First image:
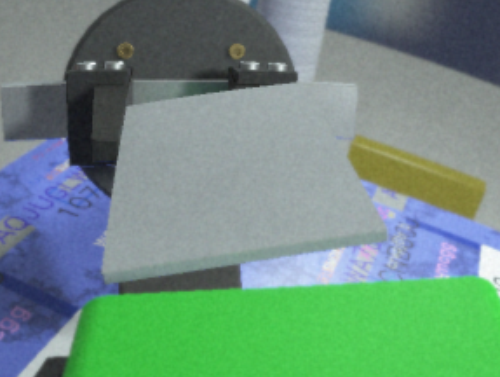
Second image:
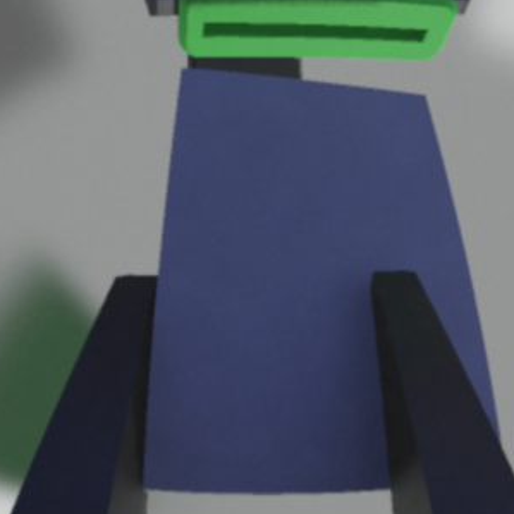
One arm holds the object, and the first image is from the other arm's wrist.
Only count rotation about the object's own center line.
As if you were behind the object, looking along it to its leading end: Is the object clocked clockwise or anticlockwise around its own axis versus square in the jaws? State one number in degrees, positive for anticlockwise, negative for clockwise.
-9

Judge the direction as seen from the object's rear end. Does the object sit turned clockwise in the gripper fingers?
Yes

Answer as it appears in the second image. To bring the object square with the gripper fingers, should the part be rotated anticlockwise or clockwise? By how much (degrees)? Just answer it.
Anticlockwise, 9°
